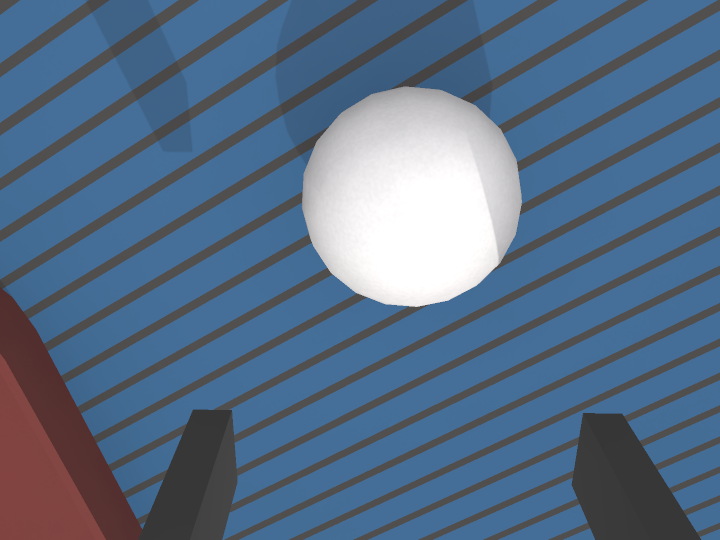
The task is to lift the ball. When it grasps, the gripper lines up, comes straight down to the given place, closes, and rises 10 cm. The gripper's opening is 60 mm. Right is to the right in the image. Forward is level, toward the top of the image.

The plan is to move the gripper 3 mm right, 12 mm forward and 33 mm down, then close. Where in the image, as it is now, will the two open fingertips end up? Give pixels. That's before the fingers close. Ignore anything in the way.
(273, 301) and (550, 304)

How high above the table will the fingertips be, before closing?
26 mm

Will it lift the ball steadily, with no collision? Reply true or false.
false
